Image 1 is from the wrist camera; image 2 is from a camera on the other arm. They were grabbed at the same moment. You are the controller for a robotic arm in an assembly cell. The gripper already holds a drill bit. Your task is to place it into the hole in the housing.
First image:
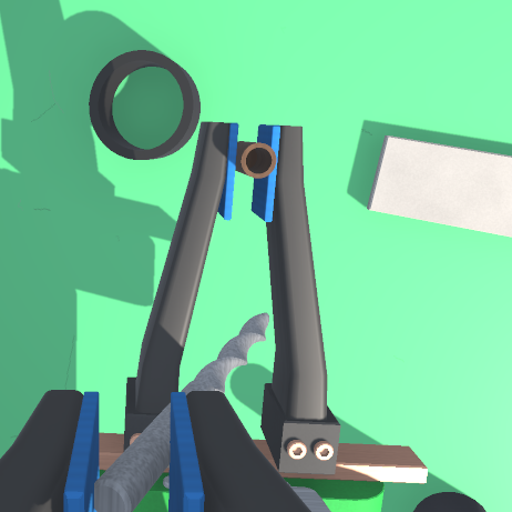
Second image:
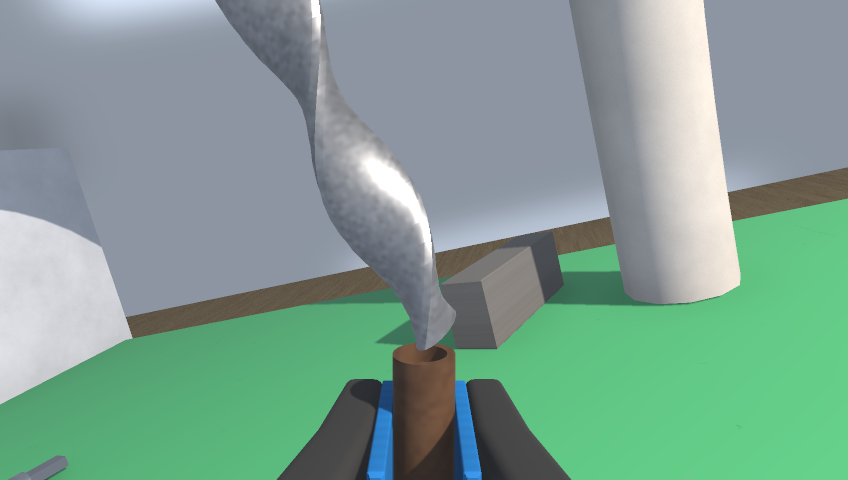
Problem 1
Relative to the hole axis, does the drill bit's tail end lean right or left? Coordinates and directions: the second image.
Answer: Left

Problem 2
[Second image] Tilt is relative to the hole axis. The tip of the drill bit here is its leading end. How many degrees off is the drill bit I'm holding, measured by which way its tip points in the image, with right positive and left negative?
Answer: 26°

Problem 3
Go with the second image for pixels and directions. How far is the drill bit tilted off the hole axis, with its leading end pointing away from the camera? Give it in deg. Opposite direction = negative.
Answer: 3

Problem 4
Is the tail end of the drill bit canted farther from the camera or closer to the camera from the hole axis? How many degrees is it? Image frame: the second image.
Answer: Closer, 3°

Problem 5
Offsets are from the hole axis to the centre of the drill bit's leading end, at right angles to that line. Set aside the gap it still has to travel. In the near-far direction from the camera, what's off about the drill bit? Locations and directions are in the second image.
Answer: It's too near the camera.

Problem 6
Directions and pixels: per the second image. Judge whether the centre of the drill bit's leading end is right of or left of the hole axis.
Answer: Right
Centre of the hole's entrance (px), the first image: (258, 160)
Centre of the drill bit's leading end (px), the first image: (262, 323)
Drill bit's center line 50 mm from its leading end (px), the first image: (189, 408)
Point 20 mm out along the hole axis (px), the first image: (275, 164)
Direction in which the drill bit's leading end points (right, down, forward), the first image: [0.43, -0.19, 0.88]
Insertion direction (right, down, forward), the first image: [0.00, -0.18, 0.98]
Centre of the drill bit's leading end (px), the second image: (436, 328)
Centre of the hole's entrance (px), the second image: (424, 353)
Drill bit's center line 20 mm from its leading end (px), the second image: (305, 68)
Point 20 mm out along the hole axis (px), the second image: (424, 218)
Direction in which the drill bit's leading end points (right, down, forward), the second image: [0.44, 0.88, 0.18]
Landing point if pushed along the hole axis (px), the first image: (250, 304)

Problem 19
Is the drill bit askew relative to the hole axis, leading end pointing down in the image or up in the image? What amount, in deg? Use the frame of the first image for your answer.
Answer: Up, 1°
